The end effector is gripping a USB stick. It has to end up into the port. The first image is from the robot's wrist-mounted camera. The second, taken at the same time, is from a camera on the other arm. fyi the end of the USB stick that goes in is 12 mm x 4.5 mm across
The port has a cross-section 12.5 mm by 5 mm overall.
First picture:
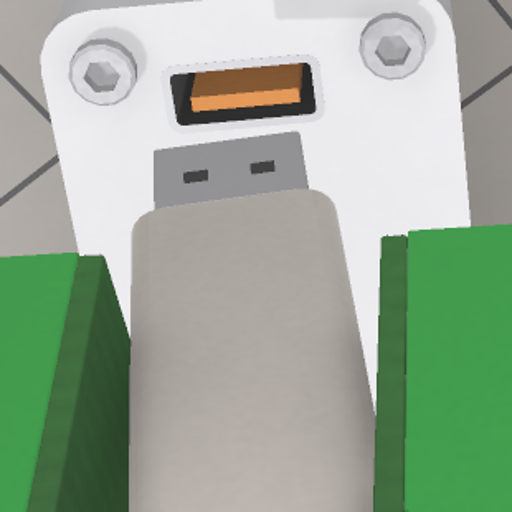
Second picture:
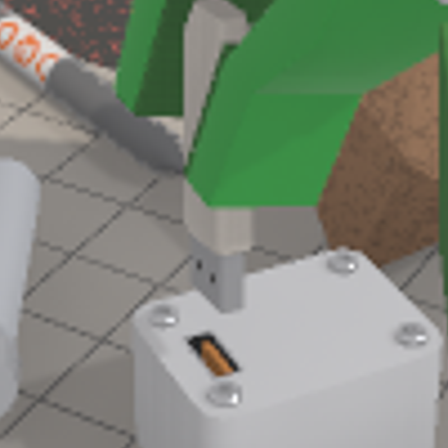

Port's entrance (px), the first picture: (243, 94)
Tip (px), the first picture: (230, 162)
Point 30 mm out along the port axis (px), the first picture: (219, 255)
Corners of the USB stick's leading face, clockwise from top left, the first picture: (152, 148), (299, 129), (305, 176), (161, 196)
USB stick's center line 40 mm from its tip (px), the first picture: (256, 460)
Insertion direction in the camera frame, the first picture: [-0.06, -0.48, 0.87]
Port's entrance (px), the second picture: (213, 354)
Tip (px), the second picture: (217, 297)
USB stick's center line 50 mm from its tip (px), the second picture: (219, 29)
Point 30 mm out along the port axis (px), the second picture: (212, 214)
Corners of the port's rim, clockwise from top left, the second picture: (185, 339), (210, 332), (241, 370), (215, 378)
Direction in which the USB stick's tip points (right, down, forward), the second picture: [-0.01, 0.92, 0.39]
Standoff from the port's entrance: 12.8 mm
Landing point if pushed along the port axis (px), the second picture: (217, 355)
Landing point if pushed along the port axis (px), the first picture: (239, 100)
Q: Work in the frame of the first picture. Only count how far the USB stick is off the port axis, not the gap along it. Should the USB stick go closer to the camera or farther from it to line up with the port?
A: Closer
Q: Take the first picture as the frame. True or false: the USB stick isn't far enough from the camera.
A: False
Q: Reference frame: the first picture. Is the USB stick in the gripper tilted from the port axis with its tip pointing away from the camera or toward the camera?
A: Toward
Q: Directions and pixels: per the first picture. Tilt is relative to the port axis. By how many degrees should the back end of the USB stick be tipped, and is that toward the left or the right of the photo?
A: 6°, toward the left.
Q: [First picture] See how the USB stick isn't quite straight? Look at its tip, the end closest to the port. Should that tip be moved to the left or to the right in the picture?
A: Right
